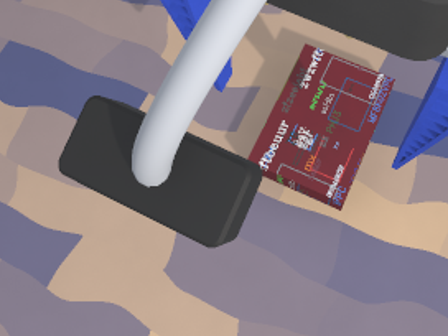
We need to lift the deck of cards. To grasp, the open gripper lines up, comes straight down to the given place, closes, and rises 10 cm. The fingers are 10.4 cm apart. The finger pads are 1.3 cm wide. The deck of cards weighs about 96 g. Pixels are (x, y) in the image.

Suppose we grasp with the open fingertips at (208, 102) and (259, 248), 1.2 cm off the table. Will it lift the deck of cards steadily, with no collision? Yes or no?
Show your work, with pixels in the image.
Way in: clear.
Between the pads: nothing. They close 0.4 cm to the side of it.
Answer: No
